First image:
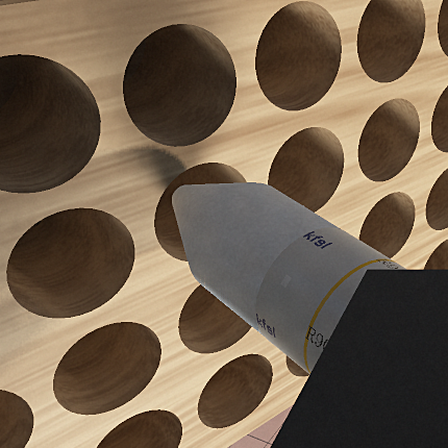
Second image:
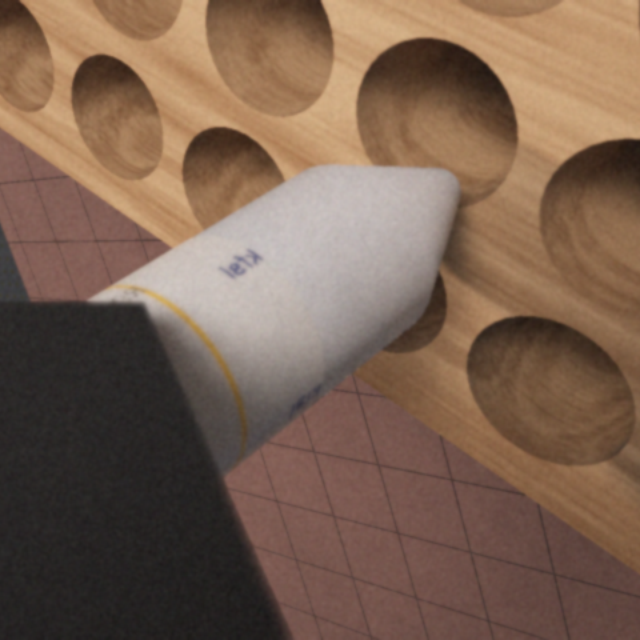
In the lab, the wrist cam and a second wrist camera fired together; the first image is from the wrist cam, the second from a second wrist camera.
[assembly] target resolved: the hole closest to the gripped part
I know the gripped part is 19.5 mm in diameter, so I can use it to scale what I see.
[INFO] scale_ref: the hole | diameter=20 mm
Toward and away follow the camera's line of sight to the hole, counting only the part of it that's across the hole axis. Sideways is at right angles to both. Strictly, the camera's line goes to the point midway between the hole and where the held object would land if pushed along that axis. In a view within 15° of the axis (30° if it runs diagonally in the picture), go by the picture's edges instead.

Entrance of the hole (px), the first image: (205, 213)
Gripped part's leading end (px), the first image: (184, 197)
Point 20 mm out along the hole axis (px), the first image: (270, 259)
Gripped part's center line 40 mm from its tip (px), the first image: (333, 303)
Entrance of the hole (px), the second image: (432, 126)
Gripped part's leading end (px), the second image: (441, 188)
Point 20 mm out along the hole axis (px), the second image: (322, 195)
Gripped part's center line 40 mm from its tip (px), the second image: (203, 354)
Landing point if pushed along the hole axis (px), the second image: (448, 183)
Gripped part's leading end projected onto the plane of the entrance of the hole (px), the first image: (180, 194)
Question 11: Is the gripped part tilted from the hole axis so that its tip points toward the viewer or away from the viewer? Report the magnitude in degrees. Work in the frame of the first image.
0°
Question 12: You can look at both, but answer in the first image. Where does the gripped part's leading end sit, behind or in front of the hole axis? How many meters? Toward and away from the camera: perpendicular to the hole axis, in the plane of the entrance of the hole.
In front, 0.0069 m
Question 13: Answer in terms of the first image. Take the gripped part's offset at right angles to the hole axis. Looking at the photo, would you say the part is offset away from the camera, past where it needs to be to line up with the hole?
No
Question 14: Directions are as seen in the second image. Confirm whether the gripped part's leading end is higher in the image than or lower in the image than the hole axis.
Lower
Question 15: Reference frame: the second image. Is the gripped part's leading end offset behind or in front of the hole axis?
Behind
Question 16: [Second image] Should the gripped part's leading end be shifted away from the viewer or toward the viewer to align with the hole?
Toward
